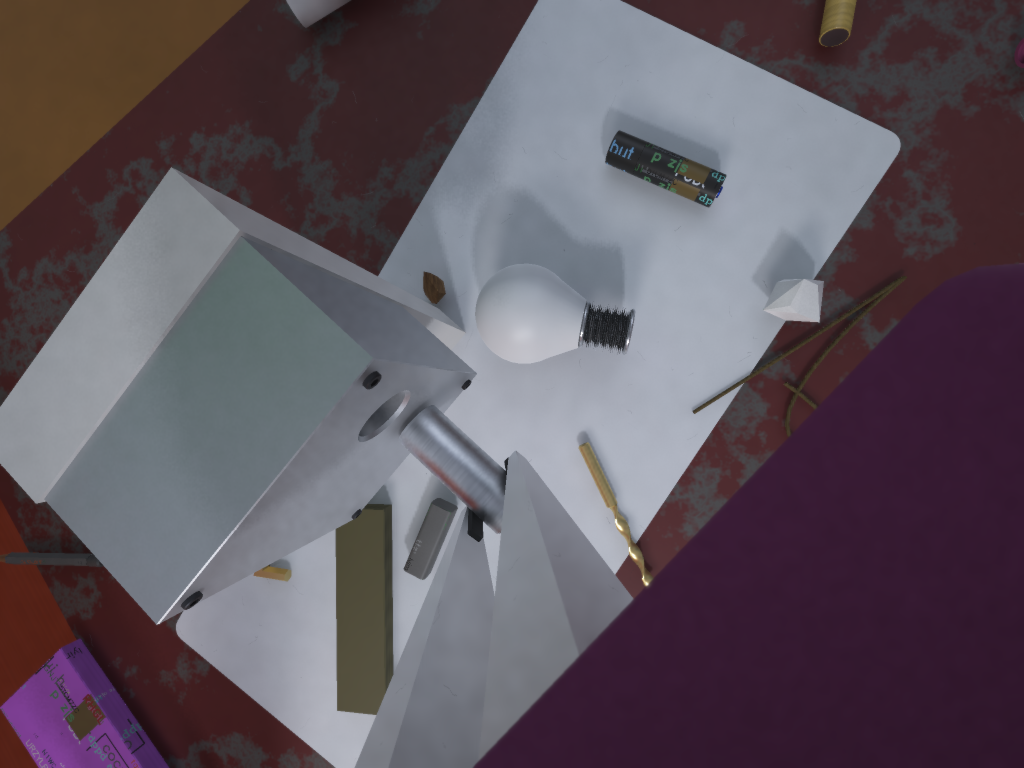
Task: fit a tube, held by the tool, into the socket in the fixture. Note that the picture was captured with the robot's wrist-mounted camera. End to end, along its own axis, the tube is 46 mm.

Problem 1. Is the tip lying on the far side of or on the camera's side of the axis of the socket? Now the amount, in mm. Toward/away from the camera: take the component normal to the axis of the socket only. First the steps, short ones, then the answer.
Tip at x=416, y=423, socket at x=385, y=416
Gap along the axis ≈ 2.0 mm
Pushed straight in, it lands at x=412, y=419
Its miss has a component of 21.9 px away from the camera
Scale that way ≈ 0.82 px/mm
Offset = 21.9 / 0.82 = 26.7 mm
So: far side, 26.7 mm
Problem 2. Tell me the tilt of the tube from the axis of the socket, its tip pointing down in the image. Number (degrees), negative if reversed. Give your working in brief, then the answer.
Tip at x=416, y=423
30 mm back along its center line: x=480, y=482
If it were straight, that would be at x=480, y=482
The difference has a component of 0.0 px down in the image
At about 3.01 px/mm, that's 0.0 / 3.01 = 0.0 mm
Its back end leans asin(0.0 / 30) = 0° that way
So: 0
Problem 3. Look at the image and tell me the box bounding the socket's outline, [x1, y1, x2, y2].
[361, 393, 407, 439]
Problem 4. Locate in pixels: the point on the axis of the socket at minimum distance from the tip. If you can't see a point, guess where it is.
x=390, y=420
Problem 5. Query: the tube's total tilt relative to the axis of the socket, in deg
0 degrees
